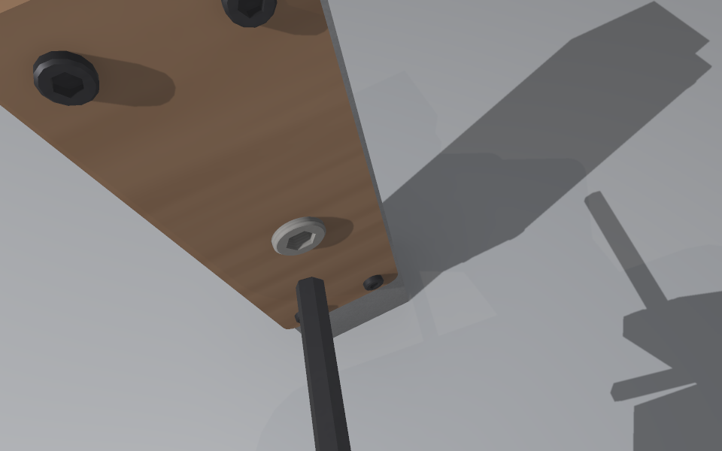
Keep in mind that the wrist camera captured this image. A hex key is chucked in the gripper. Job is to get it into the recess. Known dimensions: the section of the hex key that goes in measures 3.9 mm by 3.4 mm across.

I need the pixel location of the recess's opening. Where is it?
(301,240)
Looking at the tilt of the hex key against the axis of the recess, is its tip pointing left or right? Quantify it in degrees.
12° right
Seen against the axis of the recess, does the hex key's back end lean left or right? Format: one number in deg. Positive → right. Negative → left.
-12
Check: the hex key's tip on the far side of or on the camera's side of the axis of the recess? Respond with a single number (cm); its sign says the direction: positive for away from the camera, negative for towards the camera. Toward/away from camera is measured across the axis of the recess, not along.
-0.20
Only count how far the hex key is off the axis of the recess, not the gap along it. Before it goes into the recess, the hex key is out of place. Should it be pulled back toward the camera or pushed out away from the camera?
Pushed out
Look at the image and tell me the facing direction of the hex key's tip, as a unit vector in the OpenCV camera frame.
[-0.19, -0.83, 0.52]
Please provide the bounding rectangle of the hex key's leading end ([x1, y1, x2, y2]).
[295, 276, 322, 288]
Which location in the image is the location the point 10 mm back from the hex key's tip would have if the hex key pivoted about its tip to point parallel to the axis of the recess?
(336,351)
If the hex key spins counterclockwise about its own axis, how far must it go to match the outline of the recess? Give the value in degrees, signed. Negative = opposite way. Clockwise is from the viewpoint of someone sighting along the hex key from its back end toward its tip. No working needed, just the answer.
-2
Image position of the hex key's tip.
(309,282)
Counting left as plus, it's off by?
1.1 mm
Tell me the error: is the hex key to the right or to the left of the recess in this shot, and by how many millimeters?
To the left, 1.1 millimeters
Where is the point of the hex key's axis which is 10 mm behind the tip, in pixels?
(319,356)
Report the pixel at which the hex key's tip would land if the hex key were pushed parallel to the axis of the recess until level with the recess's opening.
(291,236)
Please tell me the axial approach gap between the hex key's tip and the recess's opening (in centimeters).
0.77
